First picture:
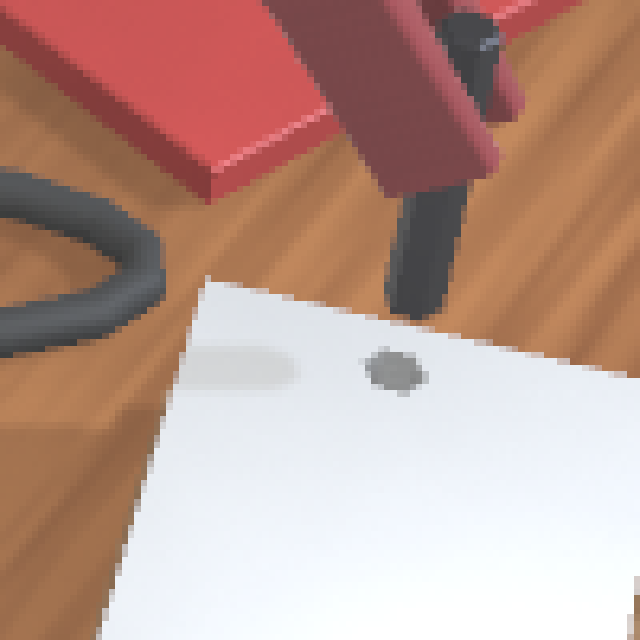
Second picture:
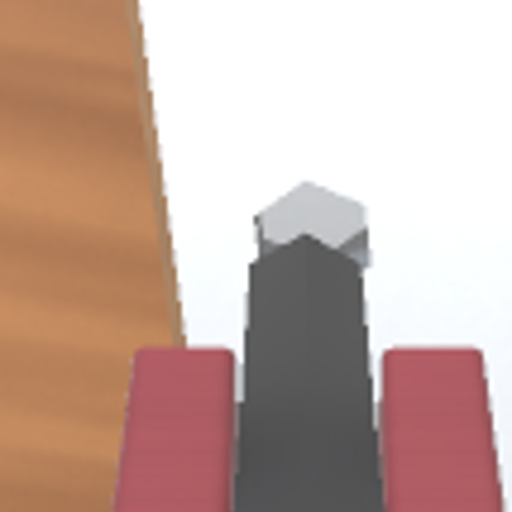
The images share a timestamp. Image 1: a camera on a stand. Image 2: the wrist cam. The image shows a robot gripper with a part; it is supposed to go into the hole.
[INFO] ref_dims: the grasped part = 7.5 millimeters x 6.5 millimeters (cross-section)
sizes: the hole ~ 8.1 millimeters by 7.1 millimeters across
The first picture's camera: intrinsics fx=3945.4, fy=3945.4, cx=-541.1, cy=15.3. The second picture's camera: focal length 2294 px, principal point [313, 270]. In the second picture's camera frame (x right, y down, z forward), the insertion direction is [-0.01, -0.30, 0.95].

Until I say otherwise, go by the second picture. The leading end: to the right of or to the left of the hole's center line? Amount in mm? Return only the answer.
Left, 0.5 mm
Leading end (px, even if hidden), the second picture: [305, 292]
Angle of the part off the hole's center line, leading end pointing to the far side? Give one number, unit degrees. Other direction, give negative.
0
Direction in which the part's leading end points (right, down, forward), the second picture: [-0.01, -0.30, 0.95]
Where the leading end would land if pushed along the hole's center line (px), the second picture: [304, 236]
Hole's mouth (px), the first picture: [394, 371]
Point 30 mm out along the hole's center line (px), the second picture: [317, 409]
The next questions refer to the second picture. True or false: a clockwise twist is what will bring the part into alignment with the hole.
False
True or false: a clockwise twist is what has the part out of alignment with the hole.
True
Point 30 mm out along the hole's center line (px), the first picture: [432, 192]
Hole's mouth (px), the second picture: [312, 241]
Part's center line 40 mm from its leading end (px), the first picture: [466, 53]
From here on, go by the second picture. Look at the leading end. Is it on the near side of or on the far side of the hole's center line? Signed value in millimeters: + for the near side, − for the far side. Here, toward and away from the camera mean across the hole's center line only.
0.3
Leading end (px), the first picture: [412, 303]
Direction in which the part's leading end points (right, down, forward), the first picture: [0.00, 0.77, 0.64]
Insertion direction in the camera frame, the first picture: [0.00, 0.77, 0.64]
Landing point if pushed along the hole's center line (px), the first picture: [398, 369]
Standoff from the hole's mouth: 11.4 mm
